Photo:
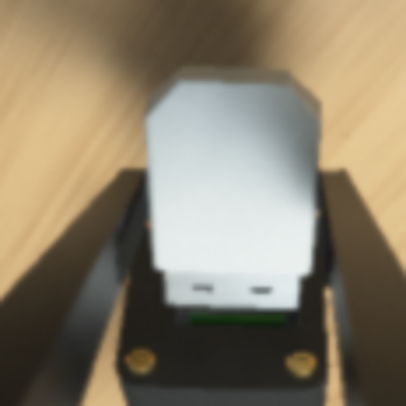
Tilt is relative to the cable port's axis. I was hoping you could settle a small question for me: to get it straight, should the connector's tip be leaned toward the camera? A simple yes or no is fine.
No
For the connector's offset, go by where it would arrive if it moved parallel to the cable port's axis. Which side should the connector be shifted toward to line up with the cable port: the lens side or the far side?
the far side
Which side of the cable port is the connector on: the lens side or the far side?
the lens side
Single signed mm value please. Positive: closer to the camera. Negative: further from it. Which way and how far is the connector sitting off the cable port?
4.3
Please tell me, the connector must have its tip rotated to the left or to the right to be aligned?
To the right.
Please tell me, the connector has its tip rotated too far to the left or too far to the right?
Too far to the left.
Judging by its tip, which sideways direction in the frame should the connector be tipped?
Right
